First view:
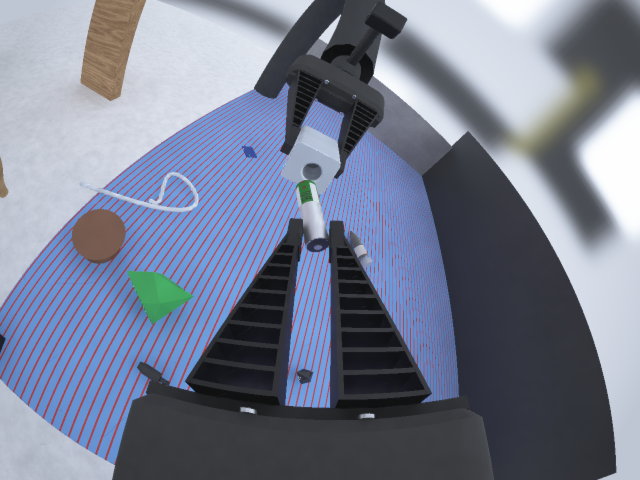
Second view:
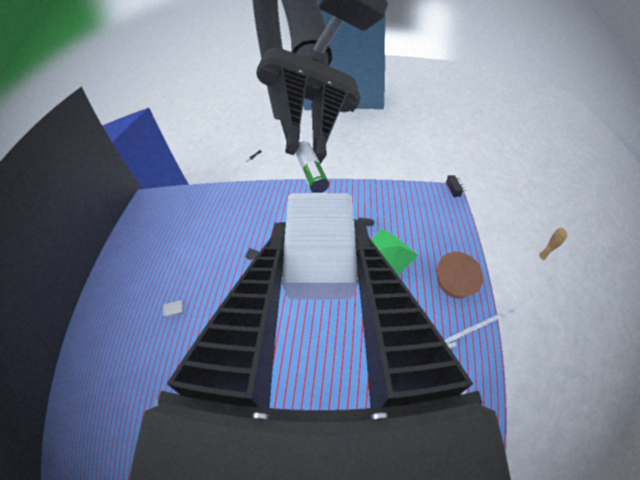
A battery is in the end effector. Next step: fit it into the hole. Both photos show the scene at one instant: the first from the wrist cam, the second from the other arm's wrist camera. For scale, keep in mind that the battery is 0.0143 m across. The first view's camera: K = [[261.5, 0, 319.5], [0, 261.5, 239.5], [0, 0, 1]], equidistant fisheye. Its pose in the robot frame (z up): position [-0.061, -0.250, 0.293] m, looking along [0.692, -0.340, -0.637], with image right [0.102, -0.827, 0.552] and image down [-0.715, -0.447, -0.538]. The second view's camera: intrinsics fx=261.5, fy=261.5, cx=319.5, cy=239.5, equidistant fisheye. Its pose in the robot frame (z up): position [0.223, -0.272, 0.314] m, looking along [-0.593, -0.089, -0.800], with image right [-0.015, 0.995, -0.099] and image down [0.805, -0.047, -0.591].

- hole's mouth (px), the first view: (311, 172)
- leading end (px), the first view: (305, 187)
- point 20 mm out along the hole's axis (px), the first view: (310, 184)
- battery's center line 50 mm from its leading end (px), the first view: (317, 245)
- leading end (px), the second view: (319, 186)
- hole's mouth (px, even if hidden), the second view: (316, 210)
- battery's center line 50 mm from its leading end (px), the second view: (302, 148)
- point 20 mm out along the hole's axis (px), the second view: (316, 186)
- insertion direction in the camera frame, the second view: [0.00, 0.88, -0.47]
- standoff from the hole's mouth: 21.9 mm
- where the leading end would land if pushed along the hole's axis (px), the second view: (319, 212)
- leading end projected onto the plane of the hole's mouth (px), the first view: (307, 174)
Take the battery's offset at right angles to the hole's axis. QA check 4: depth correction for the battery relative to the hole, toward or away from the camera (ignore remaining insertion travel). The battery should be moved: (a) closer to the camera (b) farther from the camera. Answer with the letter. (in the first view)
a
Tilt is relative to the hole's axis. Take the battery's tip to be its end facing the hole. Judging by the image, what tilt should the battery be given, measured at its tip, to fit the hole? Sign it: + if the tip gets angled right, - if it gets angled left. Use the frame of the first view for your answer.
13°
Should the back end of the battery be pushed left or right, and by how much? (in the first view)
Left, 13°
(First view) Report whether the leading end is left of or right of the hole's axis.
left
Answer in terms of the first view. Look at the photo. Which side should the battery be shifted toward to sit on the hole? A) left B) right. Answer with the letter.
B
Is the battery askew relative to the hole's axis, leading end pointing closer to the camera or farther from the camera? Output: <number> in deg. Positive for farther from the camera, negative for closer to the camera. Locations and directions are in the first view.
-13
